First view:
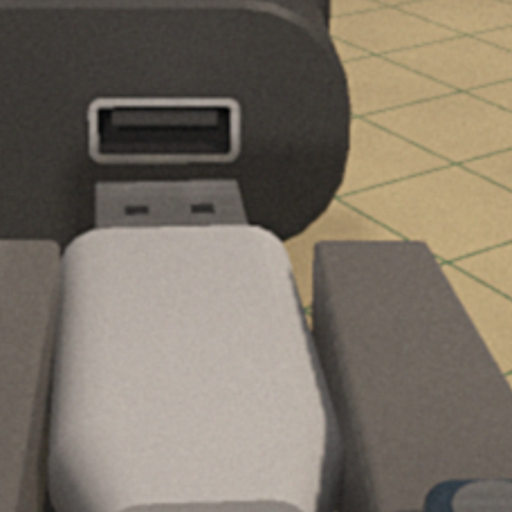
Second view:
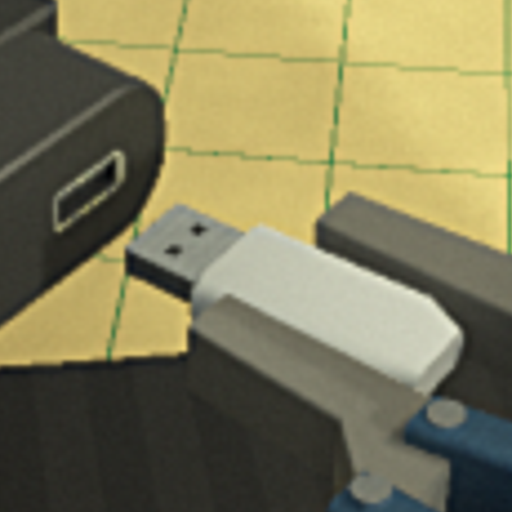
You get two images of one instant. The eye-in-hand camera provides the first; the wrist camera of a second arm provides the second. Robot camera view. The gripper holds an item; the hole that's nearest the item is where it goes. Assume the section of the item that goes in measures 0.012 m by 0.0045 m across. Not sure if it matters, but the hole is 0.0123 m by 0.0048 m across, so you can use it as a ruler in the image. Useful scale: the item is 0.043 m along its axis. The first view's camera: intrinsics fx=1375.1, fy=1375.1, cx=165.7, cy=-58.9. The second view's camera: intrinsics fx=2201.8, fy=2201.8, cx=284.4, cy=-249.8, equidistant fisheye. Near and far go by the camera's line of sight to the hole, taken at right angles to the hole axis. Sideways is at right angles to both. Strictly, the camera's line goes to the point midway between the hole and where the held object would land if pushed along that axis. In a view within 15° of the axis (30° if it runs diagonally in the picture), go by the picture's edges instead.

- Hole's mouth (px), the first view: (164, 130)
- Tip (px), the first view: (166, 205)
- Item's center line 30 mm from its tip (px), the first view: (190, 405)
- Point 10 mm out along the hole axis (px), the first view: (165, 174)
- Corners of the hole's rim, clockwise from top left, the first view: (96, 105), (231, 105), (231, 154), (97, 155)
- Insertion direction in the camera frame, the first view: [-0.01, -0.24, 0.97]
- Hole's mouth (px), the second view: (88, 190)
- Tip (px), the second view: (150, 237)
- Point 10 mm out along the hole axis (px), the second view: (147, 220)
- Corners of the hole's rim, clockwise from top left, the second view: (57, 198), (117, 154), (118, 182), (58, 227)
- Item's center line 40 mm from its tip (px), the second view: (415, 357)
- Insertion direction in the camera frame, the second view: [-0.81, -0.29, 0.51]
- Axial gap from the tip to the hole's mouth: 0.0104 m
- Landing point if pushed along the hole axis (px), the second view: (88, 205)
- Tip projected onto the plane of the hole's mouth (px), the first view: (165, 157)

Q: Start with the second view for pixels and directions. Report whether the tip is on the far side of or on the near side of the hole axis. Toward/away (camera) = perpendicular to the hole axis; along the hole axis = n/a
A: Far side

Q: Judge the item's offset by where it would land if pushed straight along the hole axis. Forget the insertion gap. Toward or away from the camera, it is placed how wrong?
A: Too far away from the camera

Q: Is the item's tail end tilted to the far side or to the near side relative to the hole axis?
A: Far side

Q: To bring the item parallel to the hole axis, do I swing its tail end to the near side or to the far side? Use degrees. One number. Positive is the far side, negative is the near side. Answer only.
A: -1.5

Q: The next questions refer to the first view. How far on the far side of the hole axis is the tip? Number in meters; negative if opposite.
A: +0.0026
